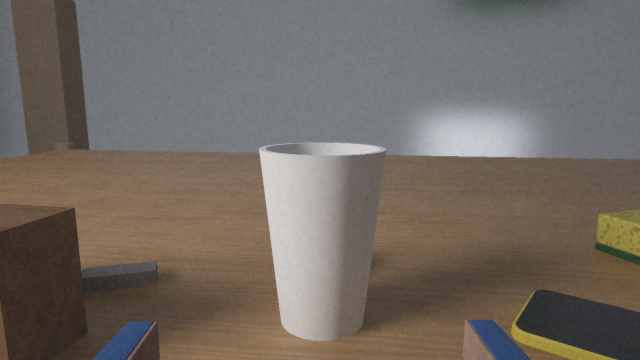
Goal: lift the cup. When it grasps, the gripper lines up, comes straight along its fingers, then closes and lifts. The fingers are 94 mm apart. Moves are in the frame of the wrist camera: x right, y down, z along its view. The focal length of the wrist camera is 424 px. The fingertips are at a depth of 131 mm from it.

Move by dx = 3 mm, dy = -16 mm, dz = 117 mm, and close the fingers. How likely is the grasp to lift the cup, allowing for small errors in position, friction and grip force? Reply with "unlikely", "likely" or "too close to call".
too close to call

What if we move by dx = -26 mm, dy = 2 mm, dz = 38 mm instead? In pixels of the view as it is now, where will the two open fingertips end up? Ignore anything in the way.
(131, 307) and (367, 306)

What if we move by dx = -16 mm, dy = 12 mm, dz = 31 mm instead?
(148, 341) and (396, 339)

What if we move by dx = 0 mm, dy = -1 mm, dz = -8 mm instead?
(148, 348) and (473, 345)
